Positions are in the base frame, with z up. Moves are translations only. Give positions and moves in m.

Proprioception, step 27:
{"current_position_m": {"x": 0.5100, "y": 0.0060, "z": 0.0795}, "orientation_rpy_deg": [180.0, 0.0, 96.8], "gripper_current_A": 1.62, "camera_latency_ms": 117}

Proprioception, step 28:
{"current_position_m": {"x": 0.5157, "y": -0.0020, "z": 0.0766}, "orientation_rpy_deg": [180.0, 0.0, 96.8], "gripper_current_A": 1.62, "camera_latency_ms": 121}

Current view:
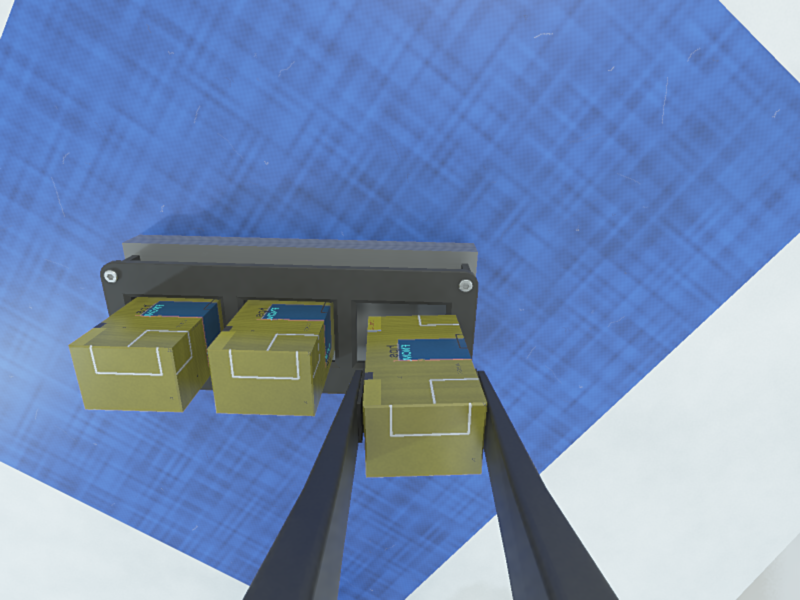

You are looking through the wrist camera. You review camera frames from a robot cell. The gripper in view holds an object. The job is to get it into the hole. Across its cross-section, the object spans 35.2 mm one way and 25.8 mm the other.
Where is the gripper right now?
{"x": 0.5157, "y": -0.0020, "z": 0.0766}
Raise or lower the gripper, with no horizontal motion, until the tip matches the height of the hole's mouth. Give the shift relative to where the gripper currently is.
{"x": 0.0000, "y": 0.0000, "z": -0.0046}
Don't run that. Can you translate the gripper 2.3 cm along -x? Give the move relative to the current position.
{"x": -0.0230, "y": 0.0000, "z": 0.0000}
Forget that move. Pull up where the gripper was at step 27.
{"x": 0.5100, "y": 0.0060, "z": 0.0795}
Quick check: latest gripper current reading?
1.62 A
